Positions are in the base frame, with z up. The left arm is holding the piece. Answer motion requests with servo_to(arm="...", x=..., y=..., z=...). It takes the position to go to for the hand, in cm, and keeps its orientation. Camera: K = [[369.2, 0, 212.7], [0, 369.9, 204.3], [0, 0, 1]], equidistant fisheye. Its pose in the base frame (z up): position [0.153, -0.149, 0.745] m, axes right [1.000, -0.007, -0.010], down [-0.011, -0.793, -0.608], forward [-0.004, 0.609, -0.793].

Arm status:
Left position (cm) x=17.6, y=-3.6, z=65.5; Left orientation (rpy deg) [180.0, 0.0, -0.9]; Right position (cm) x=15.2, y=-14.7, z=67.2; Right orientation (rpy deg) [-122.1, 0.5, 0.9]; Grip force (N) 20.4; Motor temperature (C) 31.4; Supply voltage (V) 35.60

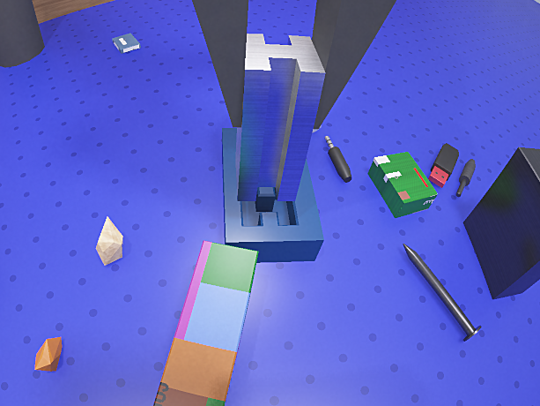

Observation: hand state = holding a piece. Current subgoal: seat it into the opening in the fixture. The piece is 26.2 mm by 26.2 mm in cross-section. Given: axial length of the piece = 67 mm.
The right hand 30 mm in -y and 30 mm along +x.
servo_to(arm="right", x=18.2, y=-17.7, z=67.2)
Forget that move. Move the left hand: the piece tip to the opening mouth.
servo_to(arm="left", x=18.0, y=-3.5, z=63.5)
